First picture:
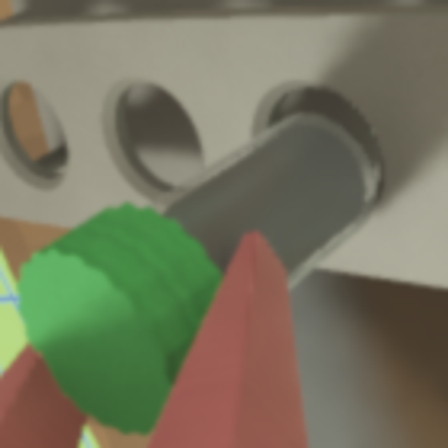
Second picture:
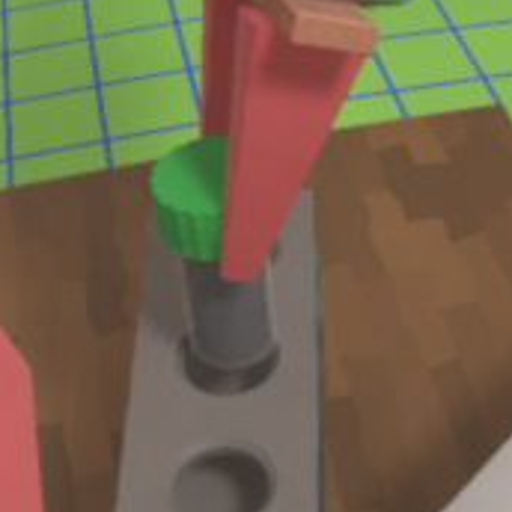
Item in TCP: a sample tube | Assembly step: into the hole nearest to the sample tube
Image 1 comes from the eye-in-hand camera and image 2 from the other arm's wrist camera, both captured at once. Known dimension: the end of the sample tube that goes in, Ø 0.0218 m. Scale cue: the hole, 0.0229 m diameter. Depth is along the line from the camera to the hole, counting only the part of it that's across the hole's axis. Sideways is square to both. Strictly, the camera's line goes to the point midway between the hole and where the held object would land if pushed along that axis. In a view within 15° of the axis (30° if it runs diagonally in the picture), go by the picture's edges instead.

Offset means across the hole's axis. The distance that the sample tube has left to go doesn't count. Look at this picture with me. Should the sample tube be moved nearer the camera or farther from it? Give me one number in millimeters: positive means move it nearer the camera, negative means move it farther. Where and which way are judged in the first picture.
-2 mm
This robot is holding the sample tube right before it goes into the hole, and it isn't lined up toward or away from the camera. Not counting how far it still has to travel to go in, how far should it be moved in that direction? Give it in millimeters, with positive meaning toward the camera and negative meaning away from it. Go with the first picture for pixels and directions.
-2 mm
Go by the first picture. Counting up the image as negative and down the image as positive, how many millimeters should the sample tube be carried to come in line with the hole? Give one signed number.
-3 mm
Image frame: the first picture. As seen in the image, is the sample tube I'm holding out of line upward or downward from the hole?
downward
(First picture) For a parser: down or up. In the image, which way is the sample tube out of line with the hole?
down
